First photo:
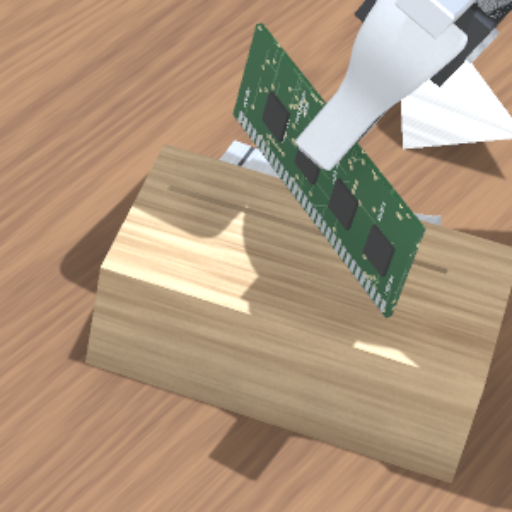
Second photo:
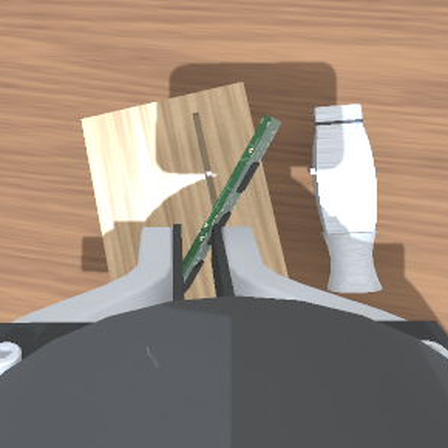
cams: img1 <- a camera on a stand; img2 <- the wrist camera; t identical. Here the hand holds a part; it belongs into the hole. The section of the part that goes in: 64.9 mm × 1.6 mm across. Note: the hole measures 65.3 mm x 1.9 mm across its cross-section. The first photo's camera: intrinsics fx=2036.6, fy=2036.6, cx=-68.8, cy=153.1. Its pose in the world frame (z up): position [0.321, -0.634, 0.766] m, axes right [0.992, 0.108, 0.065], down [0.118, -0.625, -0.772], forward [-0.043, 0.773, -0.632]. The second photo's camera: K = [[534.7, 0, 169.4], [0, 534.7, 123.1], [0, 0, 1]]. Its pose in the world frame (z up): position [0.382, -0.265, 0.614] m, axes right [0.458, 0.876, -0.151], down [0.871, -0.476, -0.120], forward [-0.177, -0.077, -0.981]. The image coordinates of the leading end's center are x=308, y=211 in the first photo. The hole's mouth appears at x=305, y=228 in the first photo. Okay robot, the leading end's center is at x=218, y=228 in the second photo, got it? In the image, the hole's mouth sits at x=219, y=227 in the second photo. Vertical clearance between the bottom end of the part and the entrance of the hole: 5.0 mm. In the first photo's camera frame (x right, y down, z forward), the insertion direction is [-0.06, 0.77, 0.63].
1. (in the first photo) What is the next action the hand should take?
Swing the part's back end 3° left and 8° to the far side, pivoting on its leading end. Roll it 42° counterclockwise, as seen from its back end. Then slide it straight in.
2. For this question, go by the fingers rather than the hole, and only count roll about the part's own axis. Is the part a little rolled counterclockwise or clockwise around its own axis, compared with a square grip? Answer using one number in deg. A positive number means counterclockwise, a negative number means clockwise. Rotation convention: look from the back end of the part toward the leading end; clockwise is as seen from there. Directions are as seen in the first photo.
-30
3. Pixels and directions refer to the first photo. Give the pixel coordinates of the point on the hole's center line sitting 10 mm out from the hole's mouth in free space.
x=313, y=195
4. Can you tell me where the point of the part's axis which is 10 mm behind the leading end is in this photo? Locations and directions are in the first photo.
x=318, y=182
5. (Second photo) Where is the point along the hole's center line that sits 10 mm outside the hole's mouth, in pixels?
x=217, y=230
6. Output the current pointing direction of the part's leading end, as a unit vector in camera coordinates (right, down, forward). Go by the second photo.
[0.27, 0.03, 0.96]
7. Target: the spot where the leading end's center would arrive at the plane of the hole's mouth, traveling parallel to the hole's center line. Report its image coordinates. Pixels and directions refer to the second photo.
x=219, y=226
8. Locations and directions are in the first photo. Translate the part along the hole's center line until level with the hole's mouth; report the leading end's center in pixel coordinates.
x=304, y=228
